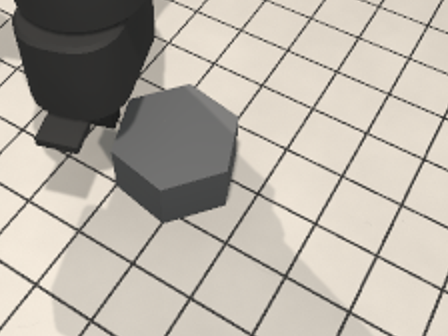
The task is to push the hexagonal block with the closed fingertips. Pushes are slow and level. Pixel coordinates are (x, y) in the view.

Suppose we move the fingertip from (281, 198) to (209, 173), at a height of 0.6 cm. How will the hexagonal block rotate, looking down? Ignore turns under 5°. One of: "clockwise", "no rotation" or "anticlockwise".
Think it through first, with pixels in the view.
In the view, it goes mostly left.
The center of mass is at (176, 151). Projected to the push's height, it's at (177, 162).
The push's line passes through the center of mass.
Pushing left, through the center of mass, slides it with almost no turn.
Answer: no rotation
